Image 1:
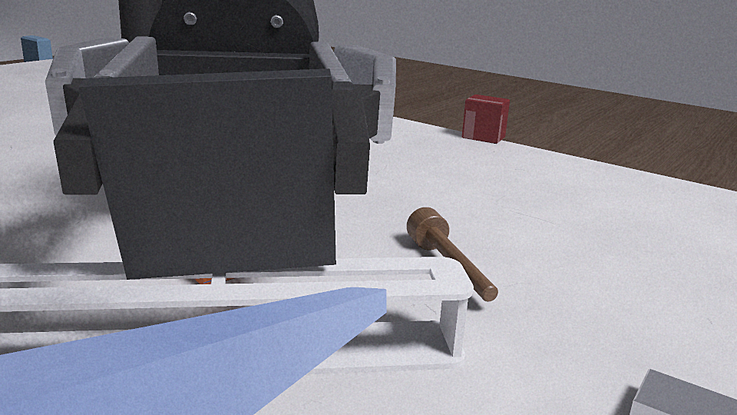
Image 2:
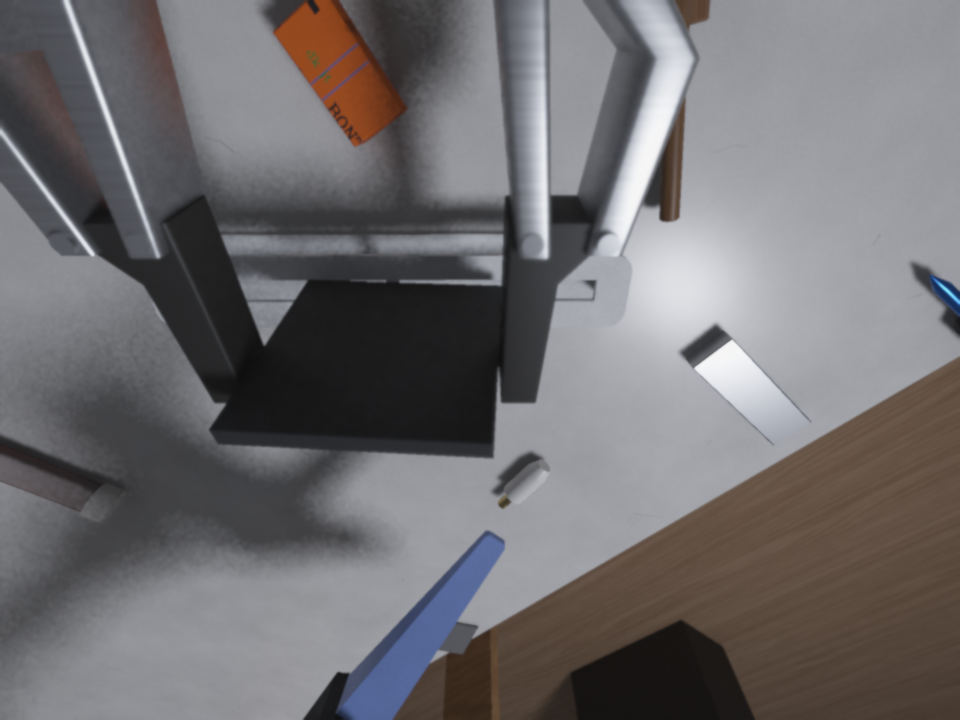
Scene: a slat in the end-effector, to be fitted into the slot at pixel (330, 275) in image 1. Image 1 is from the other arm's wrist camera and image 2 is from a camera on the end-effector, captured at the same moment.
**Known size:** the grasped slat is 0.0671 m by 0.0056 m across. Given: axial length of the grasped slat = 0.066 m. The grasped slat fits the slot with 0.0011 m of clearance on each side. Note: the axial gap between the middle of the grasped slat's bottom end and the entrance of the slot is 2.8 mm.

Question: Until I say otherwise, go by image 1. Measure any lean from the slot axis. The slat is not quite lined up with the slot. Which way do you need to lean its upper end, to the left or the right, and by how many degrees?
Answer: To the right, 4°

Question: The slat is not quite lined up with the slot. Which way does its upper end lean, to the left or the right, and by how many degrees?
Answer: To the left, 4°

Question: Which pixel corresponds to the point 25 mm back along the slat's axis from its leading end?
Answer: [225, 203]

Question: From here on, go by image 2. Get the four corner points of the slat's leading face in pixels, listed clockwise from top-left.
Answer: [308, 279], [502, 285], [501, 298], [312, 292]

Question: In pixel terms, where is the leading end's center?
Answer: [405, 289]

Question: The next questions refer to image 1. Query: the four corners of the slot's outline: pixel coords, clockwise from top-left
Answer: [225, 272], [429, 268], [434, 279], [224, 283]

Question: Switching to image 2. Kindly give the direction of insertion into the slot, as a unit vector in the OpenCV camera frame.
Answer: [0.00, -0.52, 0.86]

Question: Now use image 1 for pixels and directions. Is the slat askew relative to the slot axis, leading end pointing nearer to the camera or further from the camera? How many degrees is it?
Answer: 11° further

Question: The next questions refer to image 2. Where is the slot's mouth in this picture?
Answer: [497, 290]

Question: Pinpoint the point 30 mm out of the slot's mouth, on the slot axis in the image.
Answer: [500, 329]

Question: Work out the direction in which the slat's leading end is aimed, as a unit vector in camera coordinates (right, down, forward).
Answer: [0.07, -0.67, 0.74]

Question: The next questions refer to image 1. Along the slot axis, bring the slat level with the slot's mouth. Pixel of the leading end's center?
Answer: [233, 274]

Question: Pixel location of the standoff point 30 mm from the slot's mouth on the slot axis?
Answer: [333, 191]

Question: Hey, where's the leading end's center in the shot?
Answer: [233, 267]

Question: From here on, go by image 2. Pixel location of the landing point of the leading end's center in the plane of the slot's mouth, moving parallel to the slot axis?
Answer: [406, 285]

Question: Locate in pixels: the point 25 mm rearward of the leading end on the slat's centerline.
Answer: [389, 334]

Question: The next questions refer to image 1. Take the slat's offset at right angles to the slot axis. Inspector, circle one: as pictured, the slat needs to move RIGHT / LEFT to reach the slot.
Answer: Right

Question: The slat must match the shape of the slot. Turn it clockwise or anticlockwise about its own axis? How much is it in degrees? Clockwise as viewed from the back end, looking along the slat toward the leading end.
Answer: 0°

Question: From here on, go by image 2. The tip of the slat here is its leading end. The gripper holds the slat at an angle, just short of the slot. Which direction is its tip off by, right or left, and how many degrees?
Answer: Right, 2 degrees

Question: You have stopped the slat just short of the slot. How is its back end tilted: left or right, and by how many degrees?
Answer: Left, 2°
